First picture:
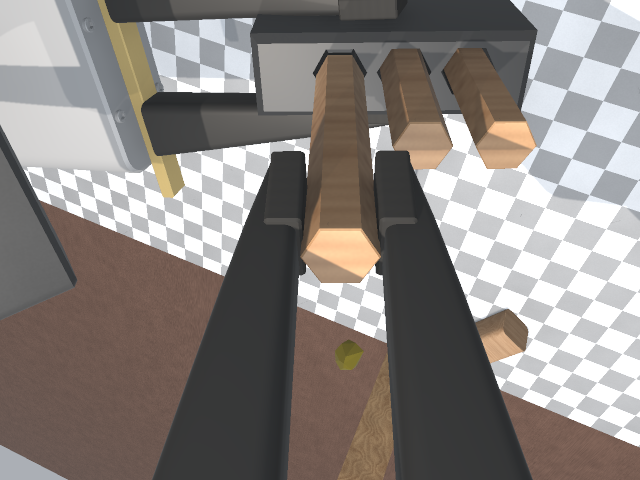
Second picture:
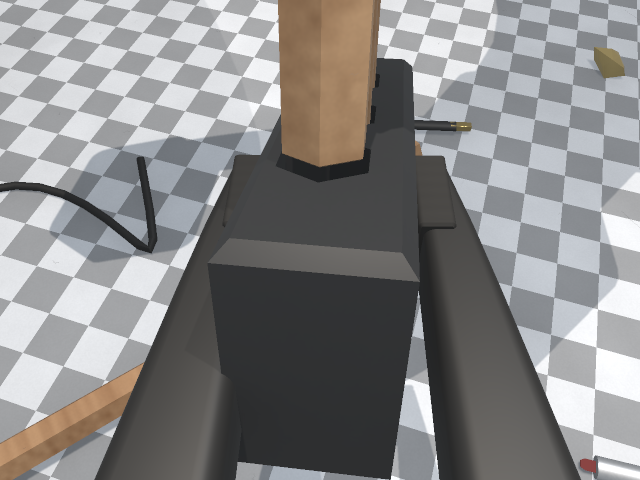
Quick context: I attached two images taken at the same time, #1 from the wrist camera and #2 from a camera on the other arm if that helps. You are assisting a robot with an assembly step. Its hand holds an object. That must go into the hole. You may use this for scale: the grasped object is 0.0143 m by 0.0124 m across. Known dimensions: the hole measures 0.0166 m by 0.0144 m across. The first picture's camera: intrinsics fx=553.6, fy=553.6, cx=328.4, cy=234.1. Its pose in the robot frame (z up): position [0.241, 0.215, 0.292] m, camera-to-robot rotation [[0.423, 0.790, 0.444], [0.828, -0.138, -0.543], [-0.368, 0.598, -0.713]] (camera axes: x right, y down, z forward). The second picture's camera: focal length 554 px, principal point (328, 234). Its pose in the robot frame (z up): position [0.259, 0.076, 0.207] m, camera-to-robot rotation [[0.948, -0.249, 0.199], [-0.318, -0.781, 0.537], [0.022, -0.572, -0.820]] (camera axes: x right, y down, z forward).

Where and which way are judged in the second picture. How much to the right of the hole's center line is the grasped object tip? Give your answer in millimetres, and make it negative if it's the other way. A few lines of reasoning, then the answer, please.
Tip at (325, 147), hole at (324, 157)
Gap along the axis ≈ 1.7 mm
Pushed straight in, it lands at (324, 157)
Its miss has a component of 0.0 px right
Scale that way ≈ 6.28 px/mm
Offset = 0.0 / 6.28 = 0.0 mm
=> 0.0
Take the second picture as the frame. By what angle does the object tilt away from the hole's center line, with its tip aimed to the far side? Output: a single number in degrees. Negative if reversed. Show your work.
Tip at (325, 147)
20 mm back along its center line: (327, 14)
If it were straight, that would be at (327, 14)
The difference has a component of 0.0 px to the far side
At about 1.69 px/mm, that's 0.0 / 1.69 = 0.0 mm
Its back end leans asin(0.0 / 20) = 0° that way
=> 0
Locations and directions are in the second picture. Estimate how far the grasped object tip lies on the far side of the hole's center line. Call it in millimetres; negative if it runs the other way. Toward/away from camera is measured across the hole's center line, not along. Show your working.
The second picture: tip at (325, 147), hole at (324, 157)
The first picture: tip at (339, 75), hole at (339, 73)
Let g be the gap along the axis, d the offset away from the second picture's camera, and s the offset to the right in the second picture
s ≈ 0.0 mm
In the second picture it looks 1.5 mm out along the axis: 0.9 g + 0.44 d = 1.5
In the first picture it looks 0.0 mm across the axis (right is positive): 0.99 d + 0.11 s = 0.0
Solving: g = 1.7 mm, d = 0.0 mm
=> 0.0
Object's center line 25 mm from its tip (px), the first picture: (340, 110)
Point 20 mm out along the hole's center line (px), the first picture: (340, 100)
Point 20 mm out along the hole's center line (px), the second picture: (327, 27)
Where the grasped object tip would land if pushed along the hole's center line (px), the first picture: (339, 73)
